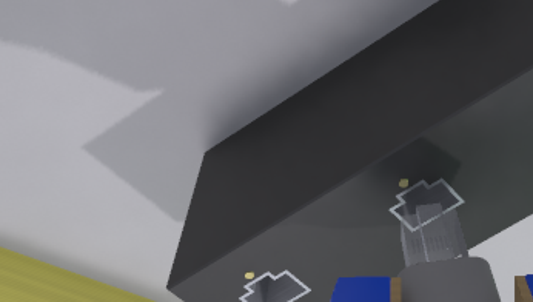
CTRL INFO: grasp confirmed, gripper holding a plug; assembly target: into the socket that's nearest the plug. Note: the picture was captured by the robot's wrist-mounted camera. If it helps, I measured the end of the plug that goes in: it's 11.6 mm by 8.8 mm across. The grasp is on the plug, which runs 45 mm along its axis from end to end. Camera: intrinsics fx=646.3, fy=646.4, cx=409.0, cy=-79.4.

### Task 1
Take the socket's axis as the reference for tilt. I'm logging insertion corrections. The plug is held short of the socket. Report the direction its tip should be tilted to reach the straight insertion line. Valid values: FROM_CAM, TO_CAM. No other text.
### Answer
TO_CAM

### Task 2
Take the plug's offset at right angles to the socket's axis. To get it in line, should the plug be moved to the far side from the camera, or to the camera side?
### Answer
To the camera side, 1 mm.

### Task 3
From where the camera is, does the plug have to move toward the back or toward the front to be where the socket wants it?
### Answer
front

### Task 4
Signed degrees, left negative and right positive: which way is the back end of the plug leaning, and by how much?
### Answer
+4°

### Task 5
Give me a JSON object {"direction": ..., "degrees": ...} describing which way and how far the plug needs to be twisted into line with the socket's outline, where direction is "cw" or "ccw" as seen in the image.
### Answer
{"direction": "ccw", "degrees": 35}
